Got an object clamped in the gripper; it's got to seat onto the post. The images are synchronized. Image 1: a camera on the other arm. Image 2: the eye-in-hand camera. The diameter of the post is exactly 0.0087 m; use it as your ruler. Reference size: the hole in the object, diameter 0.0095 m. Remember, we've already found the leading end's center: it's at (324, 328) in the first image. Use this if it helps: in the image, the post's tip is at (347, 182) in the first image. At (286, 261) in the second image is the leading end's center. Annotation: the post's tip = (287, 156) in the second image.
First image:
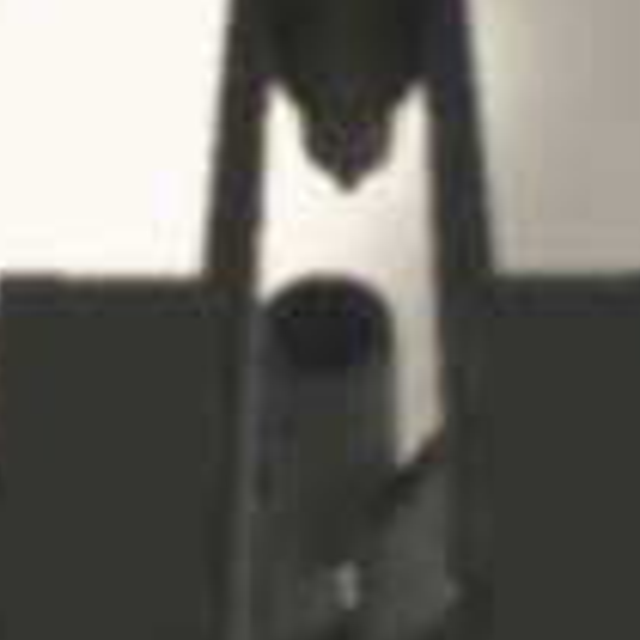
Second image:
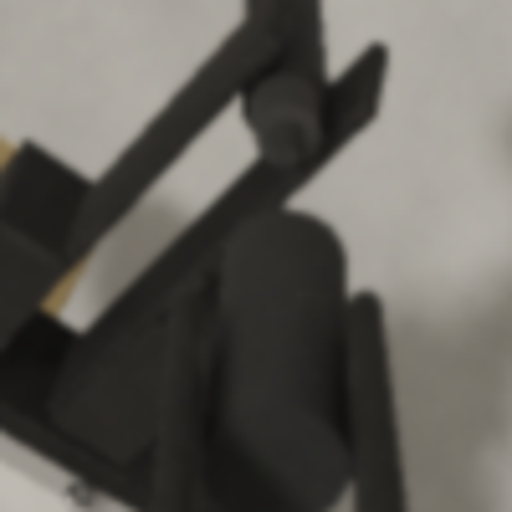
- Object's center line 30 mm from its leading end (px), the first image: (335, 482)
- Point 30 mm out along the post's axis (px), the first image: (347, 362)
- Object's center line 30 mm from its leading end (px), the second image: (278, 422)
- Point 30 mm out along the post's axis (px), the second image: (291, 285)
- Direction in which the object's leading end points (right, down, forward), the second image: [0.04, -0.42, 0.91]
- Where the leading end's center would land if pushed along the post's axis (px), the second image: (284, 186)
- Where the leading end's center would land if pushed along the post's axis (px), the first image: (321, 214)

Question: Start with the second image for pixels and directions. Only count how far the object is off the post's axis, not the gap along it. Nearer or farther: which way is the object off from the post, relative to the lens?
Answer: Farther

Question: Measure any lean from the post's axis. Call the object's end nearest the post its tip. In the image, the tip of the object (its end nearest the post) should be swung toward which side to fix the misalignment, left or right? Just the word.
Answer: left

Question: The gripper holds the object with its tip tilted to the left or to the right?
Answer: The tip is tilted to the right.

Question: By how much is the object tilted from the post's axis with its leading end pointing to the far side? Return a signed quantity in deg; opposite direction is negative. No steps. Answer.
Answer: 0

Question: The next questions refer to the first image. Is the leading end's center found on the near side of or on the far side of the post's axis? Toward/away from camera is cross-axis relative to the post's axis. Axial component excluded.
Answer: Near side

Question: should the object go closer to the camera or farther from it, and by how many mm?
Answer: farther from the camera, 3.2 mm
